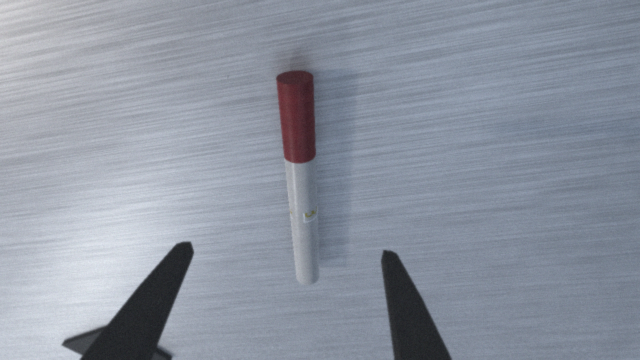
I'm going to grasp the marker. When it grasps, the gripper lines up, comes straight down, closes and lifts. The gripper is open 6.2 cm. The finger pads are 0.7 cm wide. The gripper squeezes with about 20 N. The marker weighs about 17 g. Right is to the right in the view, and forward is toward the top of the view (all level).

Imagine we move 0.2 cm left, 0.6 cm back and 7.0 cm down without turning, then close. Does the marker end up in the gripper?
Yes.

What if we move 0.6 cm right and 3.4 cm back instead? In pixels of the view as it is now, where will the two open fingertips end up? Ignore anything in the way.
(227, 304) and (386, 311)

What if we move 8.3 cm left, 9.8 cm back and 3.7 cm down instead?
(114, 304) and (217, 309)

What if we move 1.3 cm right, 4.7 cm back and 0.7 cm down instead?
(253, 307) and (397, 313)

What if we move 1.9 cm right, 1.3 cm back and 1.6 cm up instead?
(245, 315) and (444, 324)

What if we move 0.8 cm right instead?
(216, 247) and (406, 255)

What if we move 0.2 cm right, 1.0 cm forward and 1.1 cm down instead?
(202, 201) and (388, 209)

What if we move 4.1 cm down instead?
(224, 171) and (370, 178)
